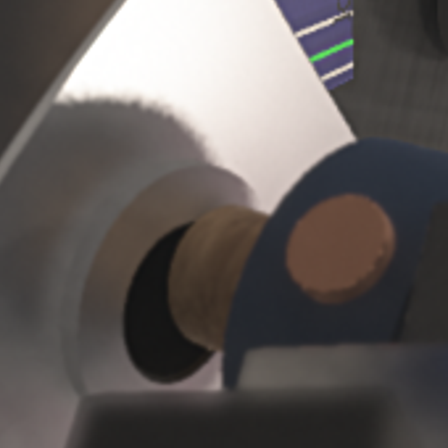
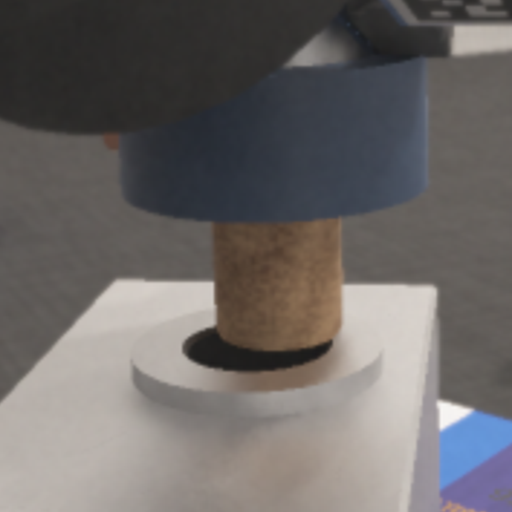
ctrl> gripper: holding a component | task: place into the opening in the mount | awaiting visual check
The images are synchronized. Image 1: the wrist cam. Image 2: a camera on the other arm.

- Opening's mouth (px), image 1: (184, 304)
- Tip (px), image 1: (216, 273)
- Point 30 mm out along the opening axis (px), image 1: (382, 381)
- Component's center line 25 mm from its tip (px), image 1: (377, 330)
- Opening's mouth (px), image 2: (257, 344)
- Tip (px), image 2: (279, 329)
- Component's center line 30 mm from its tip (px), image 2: (272, 117)
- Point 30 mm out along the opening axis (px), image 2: (249, 126)
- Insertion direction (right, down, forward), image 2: [0.03, 0.99, 0.14]
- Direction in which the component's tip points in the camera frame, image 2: [0.03, 0.99, 0.14]
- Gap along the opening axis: 0.2 mm
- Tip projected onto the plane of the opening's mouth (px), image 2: (279, 330)
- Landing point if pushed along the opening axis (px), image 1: (215, 272)
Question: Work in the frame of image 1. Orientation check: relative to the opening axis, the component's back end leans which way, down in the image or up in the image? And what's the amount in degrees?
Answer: 0°
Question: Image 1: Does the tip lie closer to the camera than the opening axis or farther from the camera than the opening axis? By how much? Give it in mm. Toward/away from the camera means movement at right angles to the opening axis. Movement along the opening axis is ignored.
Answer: Farther, 3.6 mm
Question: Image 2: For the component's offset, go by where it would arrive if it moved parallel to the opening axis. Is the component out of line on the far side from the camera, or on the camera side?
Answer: On the far side from the camera, 5.3 mm.
